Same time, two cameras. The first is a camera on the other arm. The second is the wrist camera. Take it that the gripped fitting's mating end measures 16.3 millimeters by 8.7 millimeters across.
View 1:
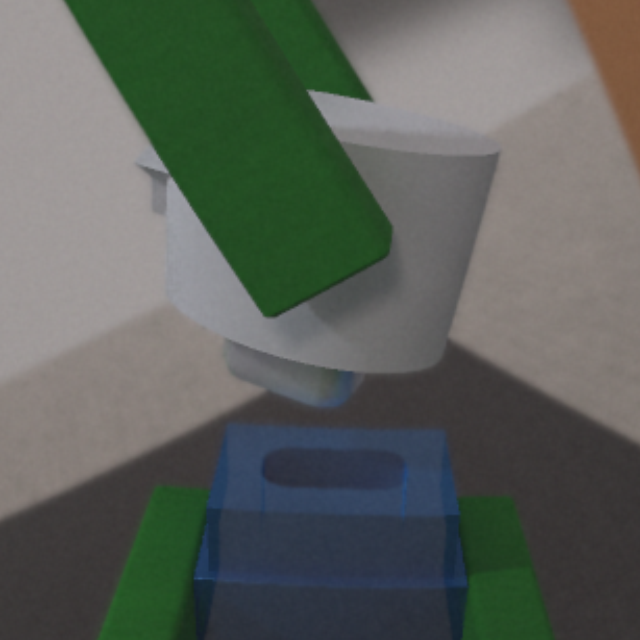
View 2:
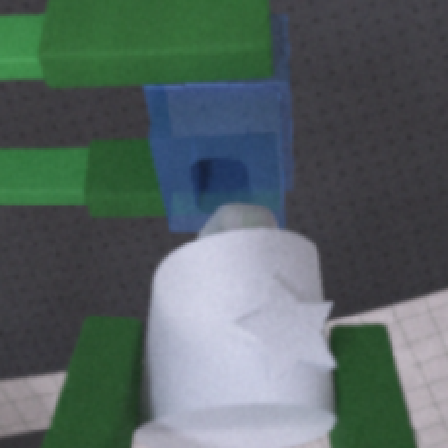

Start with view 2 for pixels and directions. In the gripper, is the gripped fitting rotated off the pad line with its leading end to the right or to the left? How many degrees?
left, 1.3 degrees

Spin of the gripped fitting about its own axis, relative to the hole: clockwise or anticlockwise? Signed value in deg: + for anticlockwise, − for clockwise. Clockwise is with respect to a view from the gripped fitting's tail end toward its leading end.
-24.1

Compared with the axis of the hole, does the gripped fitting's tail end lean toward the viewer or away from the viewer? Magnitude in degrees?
away, 6.7 degrees

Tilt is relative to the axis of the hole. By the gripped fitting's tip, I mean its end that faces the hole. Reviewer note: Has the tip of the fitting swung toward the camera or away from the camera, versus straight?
The tip has swung 6.7° toward the camera.

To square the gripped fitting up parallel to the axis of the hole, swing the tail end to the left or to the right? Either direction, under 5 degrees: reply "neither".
neither

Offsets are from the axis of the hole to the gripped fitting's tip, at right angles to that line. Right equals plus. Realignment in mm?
-2.1 mm

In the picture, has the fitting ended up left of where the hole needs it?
No

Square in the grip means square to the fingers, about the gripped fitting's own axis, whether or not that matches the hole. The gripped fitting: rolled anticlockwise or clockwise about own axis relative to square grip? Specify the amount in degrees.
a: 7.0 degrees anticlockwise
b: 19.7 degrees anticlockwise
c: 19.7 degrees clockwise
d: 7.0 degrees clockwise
c

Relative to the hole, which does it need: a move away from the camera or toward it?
away

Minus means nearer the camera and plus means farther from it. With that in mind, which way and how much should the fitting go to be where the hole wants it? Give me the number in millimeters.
+5.6 mm
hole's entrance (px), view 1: [334, 468]
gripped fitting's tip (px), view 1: [289, 381]
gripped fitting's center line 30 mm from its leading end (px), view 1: [327, 130]
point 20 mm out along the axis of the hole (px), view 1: [339, 313]
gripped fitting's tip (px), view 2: [234, 224]
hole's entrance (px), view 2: [221, 188]
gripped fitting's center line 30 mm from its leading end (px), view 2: [232, 421]
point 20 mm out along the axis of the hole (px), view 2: [216, 299]
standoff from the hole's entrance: 10.1 mm
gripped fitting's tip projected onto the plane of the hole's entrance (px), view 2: [235, 168]
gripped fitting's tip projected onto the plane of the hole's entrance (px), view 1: [288, 455]
